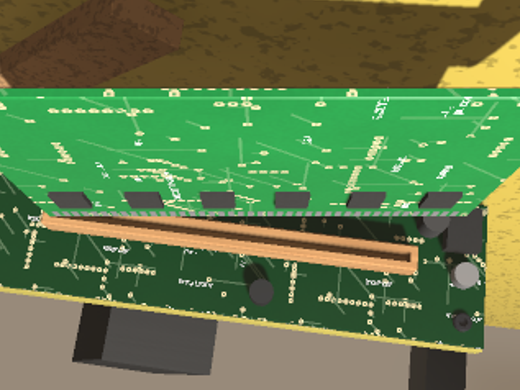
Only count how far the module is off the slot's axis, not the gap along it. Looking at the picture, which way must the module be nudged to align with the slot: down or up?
Up
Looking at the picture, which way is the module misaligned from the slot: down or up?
Down
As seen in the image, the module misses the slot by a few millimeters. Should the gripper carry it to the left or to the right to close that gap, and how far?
To the left, 6.9 mm
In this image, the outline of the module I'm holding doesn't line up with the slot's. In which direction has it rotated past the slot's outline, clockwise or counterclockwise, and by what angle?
Counterclockwise, 7°.
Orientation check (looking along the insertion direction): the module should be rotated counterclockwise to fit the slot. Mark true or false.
False
